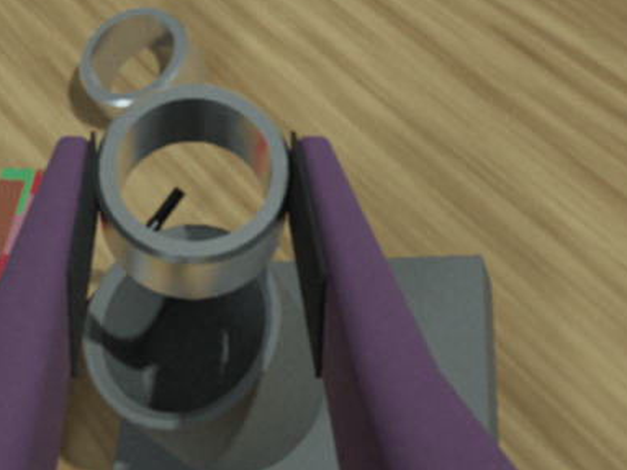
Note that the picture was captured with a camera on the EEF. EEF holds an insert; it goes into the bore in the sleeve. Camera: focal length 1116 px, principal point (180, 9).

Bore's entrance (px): (178, 320)
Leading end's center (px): (192, 207)
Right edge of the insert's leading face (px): (285, 206)
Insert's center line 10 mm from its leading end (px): (193, 182)
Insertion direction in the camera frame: [0.34, 0.56, 0.75]
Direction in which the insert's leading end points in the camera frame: [0.00, 0.56, 0.83]
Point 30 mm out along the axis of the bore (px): (118, 258)
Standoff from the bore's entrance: 30.4 mm
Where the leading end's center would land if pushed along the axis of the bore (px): (246, 276)
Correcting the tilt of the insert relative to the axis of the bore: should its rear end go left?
Yes
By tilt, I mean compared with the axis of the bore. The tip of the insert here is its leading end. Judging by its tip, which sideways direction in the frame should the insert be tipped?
Right
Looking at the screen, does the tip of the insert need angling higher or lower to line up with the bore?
Lower
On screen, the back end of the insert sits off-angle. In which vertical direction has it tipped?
Down
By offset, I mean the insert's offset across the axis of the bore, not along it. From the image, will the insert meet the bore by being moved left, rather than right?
Yes
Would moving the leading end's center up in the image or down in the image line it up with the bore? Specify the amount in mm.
7.0 mm down
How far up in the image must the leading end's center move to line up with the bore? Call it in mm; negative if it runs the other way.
-7.0
